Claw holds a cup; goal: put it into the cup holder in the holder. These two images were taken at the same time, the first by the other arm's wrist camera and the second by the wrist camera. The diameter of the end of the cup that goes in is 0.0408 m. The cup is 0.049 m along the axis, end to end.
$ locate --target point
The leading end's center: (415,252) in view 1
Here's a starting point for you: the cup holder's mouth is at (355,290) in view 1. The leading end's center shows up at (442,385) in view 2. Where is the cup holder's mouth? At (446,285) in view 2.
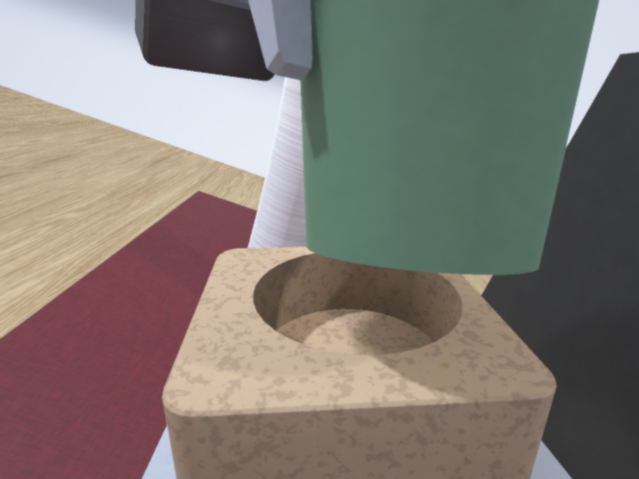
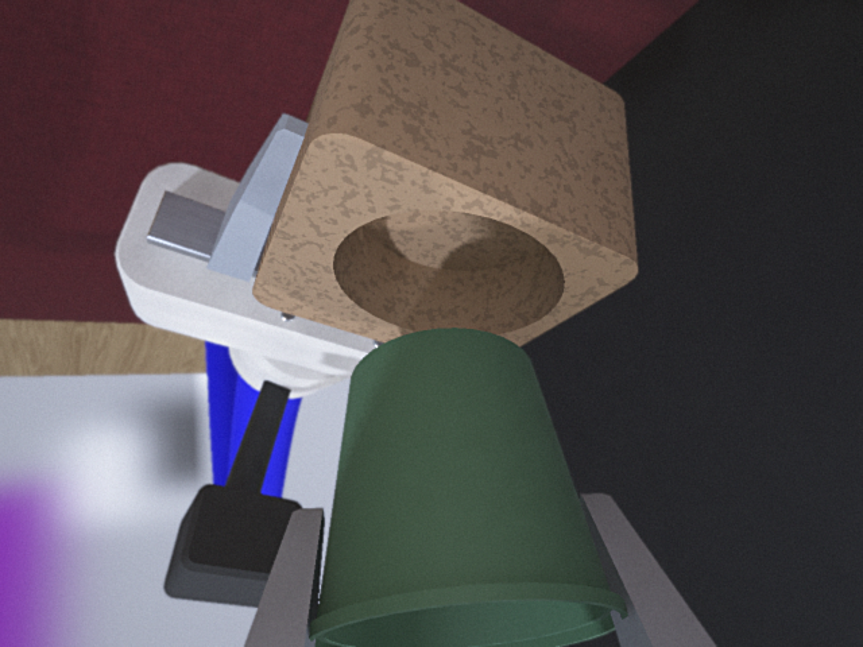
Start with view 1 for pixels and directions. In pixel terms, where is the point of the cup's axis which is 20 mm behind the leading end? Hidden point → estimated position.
(424,143)
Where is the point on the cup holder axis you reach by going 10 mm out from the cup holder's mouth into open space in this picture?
(357,251)
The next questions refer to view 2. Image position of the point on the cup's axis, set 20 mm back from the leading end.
(450,469)
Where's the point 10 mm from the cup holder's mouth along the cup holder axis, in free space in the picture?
(442,327)
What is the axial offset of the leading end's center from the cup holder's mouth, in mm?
15.7
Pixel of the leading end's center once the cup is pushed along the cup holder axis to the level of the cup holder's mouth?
(448,323)
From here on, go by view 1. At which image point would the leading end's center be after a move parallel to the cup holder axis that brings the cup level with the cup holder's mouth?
(407,324)
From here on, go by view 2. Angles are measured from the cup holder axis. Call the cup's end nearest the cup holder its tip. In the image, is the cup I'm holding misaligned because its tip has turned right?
No
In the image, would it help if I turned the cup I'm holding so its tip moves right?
Yes
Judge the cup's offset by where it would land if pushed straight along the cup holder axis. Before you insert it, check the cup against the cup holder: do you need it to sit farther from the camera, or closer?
Closer
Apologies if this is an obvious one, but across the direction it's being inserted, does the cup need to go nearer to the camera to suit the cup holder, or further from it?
nearer
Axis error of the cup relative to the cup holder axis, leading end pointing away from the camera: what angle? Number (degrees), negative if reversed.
12
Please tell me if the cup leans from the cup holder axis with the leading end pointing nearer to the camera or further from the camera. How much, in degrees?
12° further
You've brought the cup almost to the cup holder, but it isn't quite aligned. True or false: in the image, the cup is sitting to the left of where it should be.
False
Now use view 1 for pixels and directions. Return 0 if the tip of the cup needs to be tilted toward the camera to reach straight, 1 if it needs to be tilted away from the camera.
1
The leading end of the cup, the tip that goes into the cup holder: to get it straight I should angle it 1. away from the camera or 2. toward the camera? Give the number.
1
